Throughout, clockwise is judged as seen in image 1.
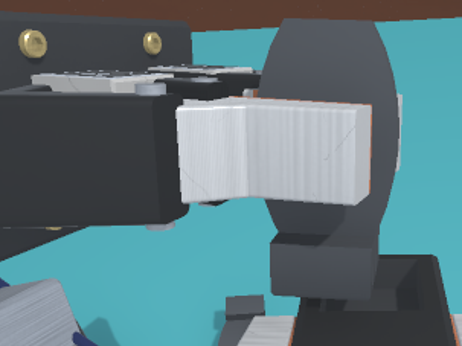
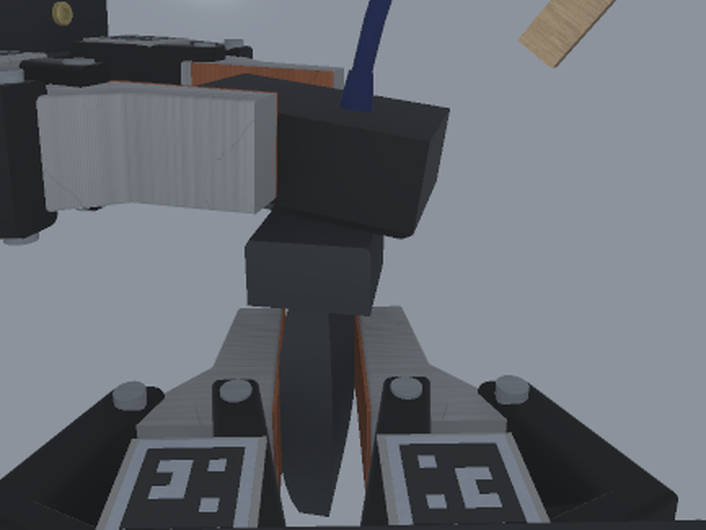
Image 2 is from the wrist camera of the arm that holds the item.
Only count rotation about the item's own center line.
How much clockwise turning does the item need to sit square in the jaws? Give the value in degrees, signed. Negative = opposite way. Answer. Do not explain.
12
